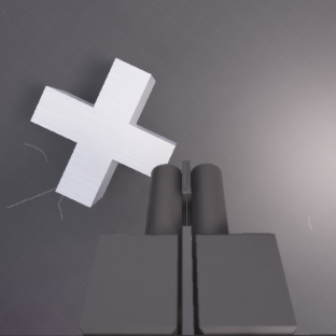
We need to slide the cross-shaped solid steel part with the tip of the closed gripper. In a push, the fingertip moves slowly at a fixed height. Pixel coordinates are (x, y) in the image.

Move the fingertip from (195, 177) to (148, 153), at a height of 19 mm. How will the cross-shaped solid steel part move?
It slides along with almost no turn.
